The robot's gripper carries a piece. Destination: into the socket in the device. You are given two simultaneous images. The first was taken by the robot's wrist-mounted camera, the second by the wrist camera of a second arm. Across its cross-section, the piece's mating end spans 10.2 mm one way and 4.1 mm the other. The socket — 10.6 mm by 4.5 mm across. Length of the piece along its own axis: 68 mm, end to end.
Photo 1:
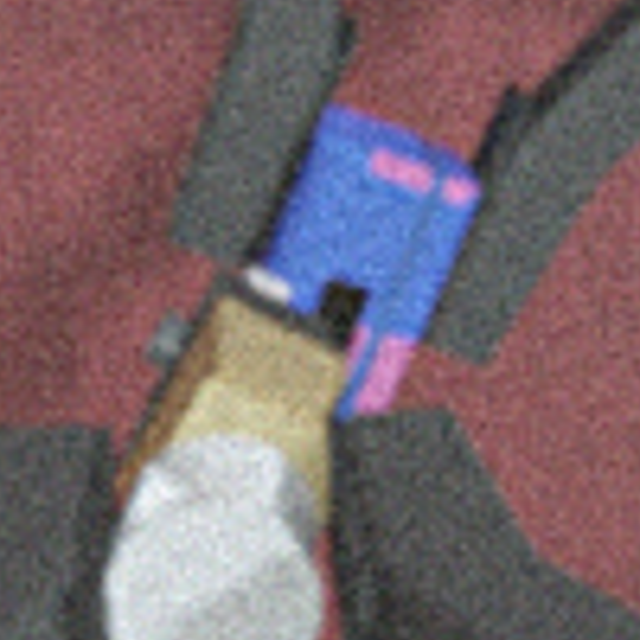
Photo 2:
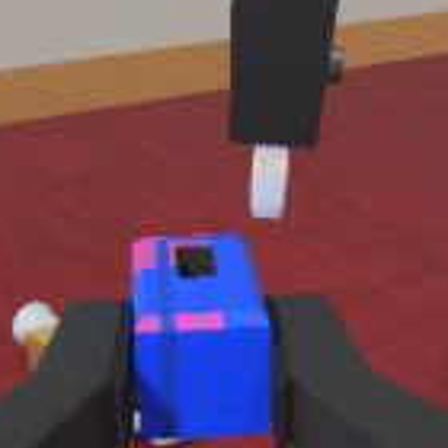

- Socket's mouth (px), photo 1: (330, 332)
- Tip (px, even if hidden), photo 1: (244, 320)
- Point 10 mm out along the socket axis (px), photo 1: (338, 368)
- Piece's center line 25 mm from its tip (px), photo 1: (235, 398)
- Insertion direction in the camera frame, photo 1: [-0.02, -0.17, 0.99]
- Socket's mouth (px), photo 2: (195, 260)
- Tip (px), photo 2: (266, 205)
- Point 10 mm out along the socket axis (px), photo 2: (193, 187)
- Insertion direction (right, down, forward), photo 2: [0.02, 0.97, 0.22]
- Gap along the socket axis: 7 mm
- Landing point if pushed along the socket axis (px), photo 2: (266, 258)
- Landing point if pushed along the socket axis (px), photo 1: (242, 295)
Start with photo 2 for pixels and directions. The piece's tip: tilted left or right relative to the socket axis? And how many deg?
5 degrees left
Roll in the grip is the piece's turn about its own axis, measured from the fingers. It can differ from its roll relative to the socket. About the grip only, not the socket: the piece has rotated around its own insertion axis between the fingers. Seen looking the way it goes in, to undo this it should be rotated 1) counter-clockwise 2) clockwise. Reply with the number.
1
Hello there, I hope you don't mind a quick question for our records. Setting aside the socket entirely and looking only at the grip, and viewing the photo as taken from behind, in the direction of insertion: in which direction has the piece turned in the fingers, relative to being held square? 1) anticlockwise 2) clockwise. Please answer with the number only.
2
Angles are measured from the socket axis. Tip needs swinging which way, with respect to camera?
Toward the camera.
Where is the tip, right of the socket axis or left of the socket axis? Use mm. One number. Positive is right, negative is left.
9
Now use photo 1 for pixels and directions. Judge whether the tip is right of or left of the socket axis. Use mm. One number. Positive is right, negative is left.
-8
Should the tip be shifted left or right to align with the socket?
Right
